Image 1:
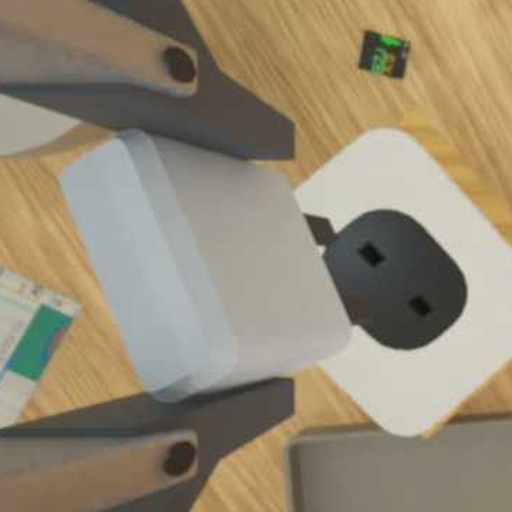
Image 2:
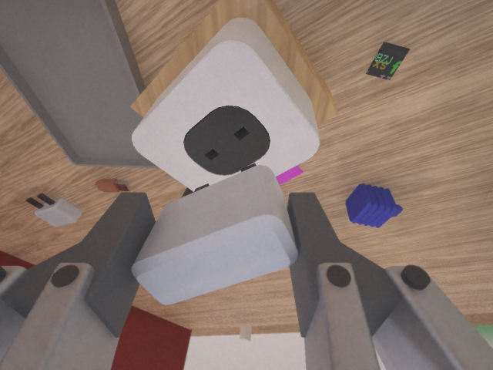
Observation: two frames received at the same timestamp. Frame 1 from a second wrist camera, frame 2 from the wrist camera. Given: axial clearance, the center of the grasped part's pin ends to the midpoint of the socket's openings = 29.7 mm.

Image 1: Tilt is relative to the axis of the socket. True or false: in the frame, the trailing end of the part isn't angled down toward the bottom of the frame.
True
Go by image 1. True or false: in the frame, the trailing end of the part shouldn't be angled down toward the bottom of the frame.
False
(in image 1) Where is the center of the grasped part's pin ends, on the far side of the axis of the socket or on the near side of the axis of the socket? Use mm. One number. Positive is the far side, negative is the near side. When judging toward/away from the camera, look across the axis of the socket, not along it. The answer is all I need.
3.4
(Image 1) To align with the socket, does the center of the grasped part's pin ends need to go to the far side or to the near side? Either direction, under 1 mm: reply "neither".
Near side
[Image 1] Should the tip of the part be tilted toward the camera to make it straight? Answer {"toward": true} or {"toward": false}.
{"toward": false}
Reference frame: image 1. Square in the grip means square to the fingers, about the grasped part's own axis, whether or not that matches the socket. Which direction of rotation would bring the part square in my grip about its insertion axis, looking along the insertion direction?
Clockwise
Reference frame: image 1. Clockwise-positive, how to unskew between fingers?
+26°
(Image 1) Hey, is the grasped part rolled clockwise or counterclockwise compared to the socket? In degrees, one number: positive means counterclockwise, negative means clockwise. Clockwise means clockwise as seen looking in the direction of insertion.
-15
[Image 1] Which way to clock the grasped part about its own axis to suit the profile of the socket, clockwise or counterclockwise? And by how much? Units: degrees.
15° counterclockwise
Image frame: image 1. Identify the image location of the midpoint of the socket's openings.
(395, 280)
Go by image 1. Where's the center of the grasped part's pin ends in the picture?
(345, 271)
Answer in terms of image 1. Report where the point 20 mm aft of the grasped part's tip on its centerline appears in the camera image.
(282, 269)
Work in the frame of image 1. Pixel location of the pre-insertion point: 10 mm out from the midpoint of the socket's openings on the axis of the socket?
(387, 283)
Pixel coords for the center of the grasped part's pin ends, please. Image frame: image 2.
(226, 179)
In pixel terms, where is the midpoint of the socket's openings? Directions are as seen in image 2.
(225, 145)
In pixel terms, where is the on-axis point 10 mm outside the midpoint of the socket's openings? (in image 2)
(223, 157)
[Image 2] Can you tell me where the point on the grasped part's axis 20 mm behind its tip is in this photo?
(222, 206)
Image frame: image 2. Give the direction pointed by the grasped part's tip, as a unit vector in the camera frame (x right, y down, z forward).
[0.01, -0.49, 0.87]
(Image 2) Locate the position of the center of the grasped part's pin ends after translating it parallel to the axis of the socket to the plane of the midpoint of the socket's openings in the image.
(234, 138)
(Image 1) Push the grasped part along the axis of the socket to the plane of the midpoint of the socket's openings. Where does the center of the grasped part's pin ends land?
(380, 266)
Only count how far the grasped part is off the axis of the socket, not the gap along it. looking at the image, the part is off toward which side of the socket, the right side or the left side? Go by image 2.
the right side
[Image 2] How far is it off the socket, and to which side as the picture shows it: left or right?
3.6 mm to the right
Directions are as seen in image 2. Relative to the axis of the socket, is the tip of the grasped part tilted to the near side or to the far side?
Far side
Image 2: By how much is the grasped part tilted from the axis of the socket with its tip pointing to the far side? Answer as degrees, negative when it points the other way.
18
